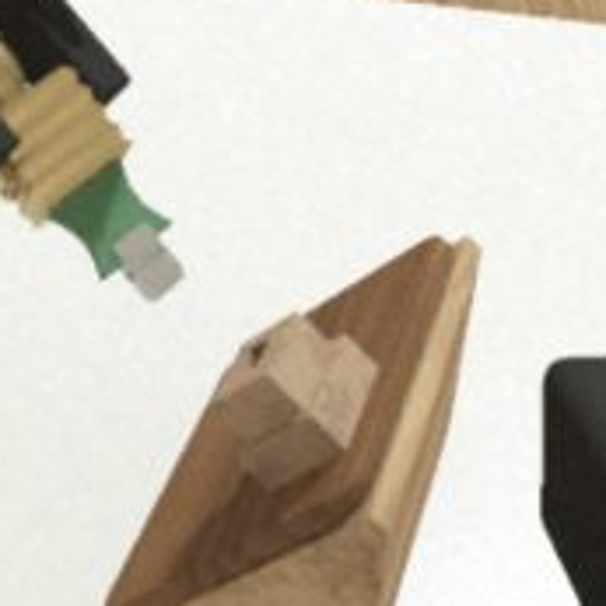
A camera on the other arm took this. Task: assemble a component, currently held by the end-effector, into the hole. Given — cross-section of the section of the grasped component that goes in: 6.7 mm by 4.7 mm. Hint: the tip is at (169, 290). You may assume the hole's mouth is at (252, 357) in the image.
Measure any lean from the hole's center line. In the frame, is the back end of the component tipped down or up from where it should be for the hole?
up

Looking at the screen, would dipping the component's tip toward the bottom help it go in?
No

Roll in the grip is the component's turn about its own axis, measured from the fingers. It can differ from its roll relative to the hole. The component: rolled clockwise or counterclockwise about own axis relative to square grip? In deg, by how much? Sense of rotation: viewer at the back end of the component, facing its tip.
Can't tell exactly from this view: probably between 60.0 degrees clockwise and 23.0 degrees clockwise. A closer look or another angle would help.

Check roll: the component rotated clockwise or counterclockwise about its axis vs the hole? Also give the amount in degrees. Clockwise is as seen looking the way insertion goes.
Unclear from this view: probably between 60.0 degrees clockwise and 23.0 degrees clockwise. I'd look again from closer, or from another side.

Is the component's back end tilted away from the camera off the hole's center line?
yes

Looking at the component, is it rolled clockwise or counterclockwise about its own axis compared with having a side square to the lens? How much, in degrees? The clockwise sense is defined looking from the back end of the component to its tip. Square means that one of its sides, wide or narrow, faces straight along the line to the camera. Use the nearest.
Unclear from this view: somewhere between 8.0 degrees counterclockwise and 45.0 degrees counterclockwise. A closer look or another angle would help.
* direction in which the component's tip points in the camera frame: [0.65, 0.76, -0.04]
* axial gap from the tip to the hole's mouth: 17.2 mm
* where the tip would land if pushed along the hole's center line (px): (247, 366)
